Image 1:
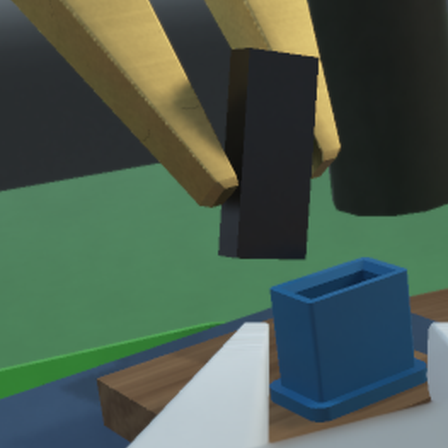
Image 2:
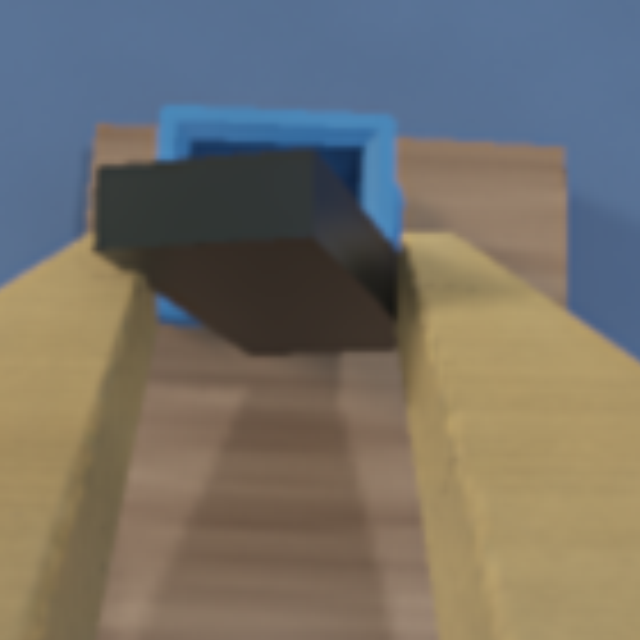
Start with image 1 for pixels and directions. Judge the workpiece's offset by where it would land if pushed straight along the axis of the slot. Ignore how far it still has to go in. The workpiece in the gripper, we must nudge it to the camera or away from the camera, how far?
To the camera, 8.6 mm.

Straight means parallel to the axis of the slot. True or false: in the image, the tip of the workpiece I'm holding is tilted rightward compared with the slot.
False

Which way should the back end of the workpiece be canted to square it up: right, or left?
It should be canted left.

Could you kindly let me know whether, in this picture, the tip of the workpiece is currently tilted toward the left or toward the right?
The tip is tilted toward the left.

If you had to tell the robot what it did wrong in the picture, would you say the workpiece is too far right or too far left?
I'd say it's too far left.

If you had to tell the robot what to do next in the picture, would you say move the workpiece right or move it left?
I'd say move it right.

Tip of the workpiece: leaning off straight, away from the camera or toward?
Toward
